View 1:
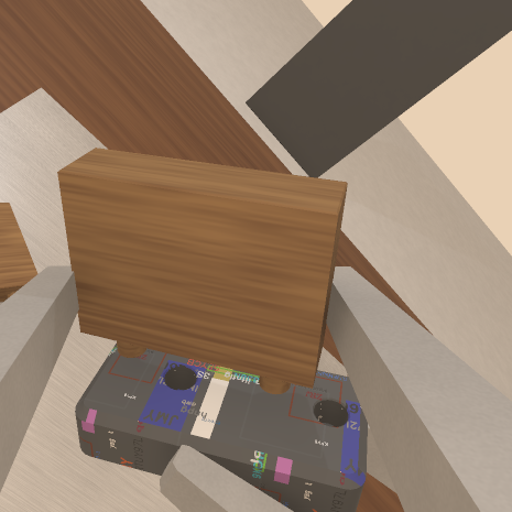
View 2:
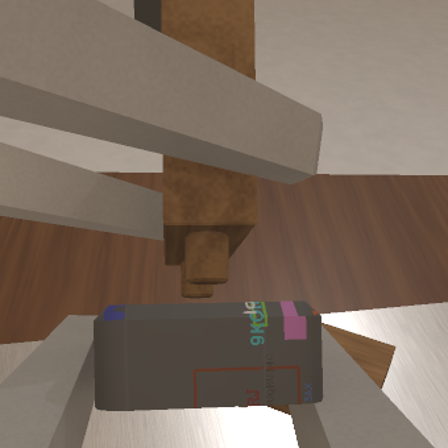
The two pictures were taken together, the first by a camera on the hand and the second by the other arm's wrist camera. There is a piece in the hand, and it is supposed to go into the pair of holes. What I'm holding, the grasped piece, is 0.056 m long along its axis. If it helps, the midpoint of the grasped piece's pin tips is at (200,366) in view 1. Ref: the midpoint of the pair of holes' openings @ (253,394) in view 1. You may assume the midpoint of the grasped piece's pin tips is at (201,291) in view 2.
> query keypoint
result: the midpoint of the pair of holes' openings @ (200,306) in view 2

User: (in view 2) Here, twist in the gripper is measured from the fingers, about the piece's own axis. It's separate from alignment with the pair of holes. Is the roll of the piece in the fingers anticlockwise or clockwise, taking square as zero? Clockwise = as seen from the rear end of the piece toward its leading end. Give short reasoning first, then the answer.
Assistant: Across its leading end, its midline runs from (183,291) to (219,291)
Square in the fingers, that would run from (185,290) to (217,291)
So it's rolled about 20° clockwise
So: Clockwise
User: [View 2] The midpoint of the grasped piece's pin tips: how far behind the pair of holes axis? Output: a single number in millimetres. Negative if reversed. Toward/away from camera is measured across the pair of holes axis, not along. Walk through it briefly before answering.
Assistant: View 2: leading end at (201,291), pair of holes at (200,306)
View 1: leading end at (200,366), pair of holes at (253,394)
Let g be the gap along the axis, d the offset away from view 2's camera, and s the offset to the right in view 2
s ≈ 0.3 mm
In view 2 it looks 3.4 mm out along the axis: 1.0 g - 0.02 d = 3.4
In view 1 it looks -15.2 mm across the axis (right is positive): -0.97 d + 0.23 s = -15.2
Solving: g = 3.7 mm, d = 15.7 mm
So: 15.7
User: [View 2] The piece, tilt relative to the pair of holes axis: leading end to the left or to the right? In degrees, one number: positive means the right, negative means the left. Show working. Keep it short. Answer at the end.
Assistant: Leading end at (201,291)
50 mm back along its center line: (199,72)
If it were straight, that would be at (196,69)
The difference has a component of 2.8 px to the right
At about 4.41 px/mm, that's 2.8 / 4.41 = 0.6 mm
Its rear end leans asin(0.6 / 50) = 1° that way, so its leading end points to the left
So: -1
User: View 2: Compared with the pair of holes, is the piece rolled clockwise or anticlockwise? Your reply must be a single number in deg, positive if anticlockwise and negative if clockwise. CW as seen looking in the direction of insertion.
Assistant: -3
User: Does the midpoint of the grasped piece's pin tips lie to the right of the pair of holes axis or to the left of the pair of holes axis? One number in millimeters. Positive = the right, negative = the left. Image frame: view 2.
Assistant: 0.3
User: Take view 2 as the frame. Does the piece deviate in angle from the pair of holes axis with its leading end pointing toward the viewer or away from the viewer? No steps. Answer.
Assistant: Toward
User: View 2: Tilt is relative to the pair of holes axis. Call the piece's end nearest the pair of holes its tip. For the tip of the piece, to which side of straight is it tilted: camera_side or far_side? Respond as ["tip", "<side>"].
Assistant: ["tip", "camera_side"]
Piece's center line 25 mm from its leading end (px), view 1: (200,291)
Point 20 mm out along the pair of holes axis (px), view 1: (260,337)
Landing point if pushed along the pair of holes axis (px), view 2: (201,307)
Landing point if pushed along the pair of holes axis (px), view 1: (200,376)
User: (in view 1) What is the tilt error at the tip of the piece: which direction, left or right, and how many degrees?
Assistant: Right, 2°
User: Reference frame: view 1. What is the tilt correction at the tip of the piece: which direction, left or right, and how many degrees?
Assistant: Left, 2°
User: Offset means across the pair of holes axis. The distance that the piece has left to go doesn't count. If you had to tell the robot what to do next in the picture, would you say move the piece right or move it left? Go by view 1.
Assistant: I'd say move it right.
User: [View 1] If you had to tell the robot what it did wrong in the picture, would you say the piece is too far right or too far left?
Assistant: I'd say it's too far left.
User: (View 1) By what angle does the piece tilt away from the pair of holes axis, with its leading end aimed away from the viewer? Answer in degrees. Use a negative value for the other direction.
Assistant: -1
